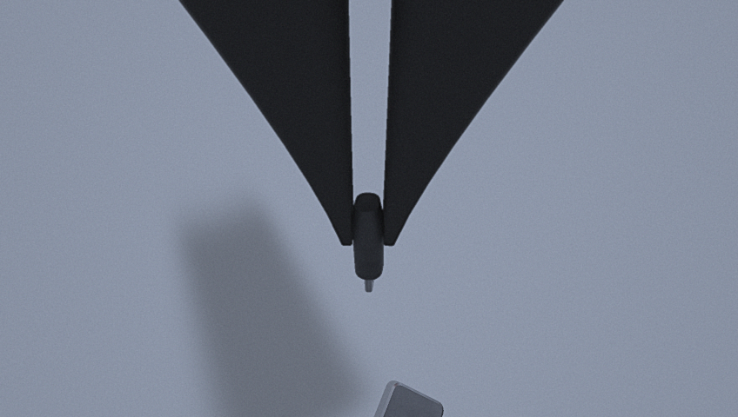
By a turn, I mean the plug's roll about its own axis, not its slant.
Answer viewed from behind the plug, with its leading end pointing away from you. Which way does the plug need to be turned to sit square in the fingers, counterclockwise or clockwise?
Counterclockwise
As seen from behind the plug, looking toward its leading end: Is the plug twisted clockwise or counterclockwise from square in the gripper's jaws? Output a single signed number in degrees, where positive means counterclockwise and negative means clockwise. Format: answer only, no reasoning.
-9
